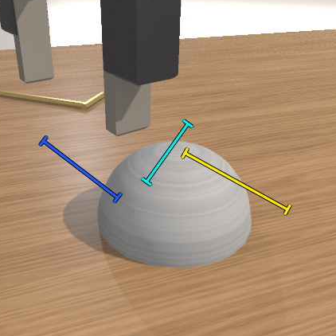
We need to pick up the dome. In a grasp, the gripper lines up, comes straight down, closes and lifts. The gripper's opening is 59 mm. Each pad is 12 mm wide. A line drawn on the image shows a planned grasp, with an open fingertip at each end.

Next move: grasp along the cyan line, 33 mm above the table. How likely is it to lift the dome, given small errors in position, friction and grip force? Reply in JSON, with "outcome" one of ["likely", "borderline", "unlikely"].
{"outcome": "unlikely"}
